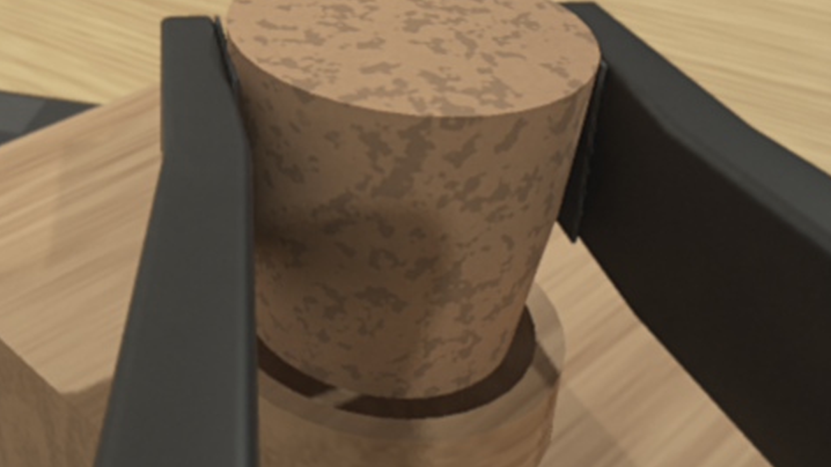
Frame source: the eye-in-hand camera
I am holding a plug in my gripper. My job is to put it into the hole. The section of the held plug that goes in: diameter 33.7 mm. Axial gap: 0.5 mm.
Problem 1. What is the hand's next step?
It's lined up and straight, so slide it straight in.

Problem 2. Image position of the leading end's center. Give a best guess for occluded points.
(373, 303)

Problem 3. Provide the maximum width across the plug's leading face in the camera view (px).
272 px

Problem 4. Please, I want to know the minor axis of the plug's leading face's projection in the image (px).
164 px

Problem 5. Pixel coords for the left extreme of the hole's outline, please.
(223, 284)

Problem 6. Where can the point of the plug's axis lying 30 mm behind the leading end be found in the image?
(401, 67)

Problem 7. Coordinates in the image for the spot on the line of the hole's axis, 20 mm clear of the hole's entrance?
(388, 155)

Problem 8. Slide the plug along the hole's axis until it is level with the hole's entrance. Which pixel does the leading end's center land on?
(373, 306)
